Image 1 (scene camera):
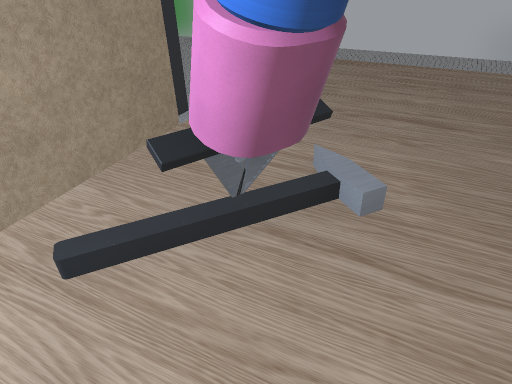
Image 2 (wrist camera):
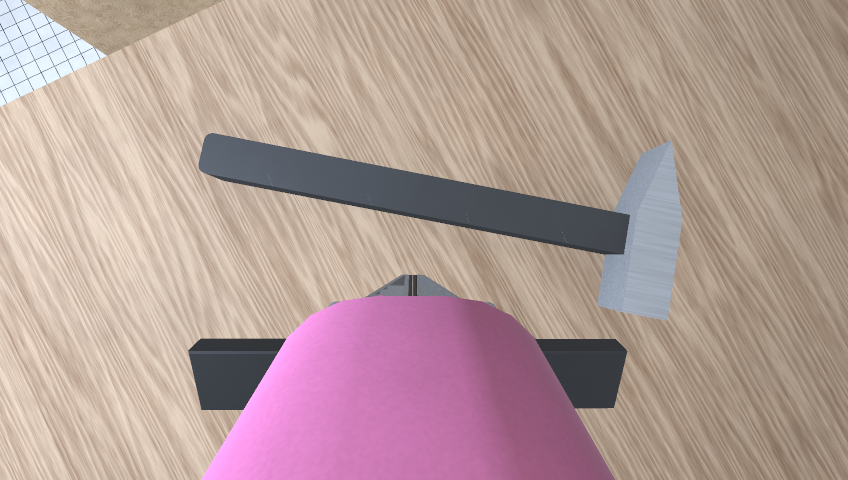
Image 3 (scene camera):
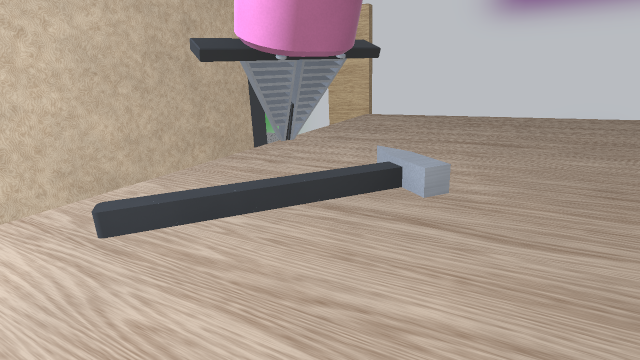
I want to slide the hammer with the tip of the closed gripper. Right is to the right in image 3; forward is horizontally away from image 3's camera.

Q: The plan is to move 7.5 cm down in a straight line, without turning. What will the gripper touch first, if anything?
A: The table
